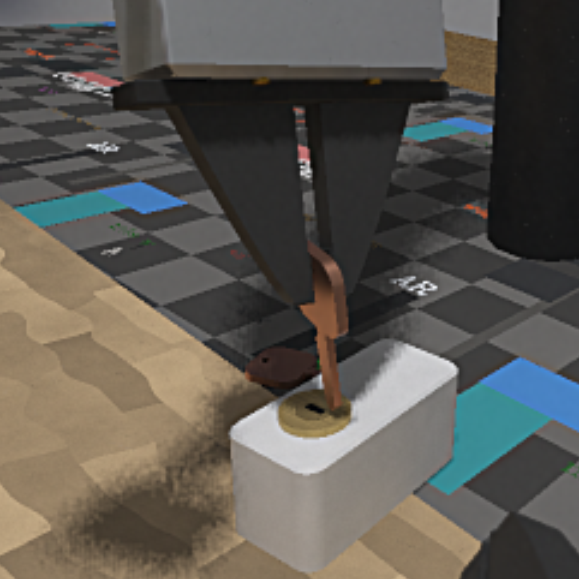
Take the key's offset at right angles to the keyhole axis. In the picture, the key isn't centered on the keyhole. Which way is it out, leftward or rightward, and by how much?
Rightward, 6.0 mm
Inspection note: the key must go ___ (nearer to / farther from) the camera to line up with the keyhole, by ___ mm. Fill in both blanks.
Farther from, 4.9 mm
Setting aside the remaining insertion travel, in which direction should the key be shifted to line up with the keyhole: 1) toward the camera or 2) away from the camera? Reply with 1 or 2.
2
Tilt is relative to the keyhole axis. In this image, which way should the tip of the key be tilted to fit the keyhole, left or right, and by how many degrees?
Left, 5.5 degrees
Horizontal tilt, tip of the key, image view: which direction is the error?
Right
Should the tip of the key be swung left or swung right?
It should be swung left.
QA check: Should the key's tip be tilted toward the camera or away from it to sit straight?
The tip should be tilted 5.3° toward the camera.
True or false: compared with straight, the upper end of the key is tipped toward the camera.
True
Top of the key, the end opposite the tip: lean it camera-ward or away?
Away
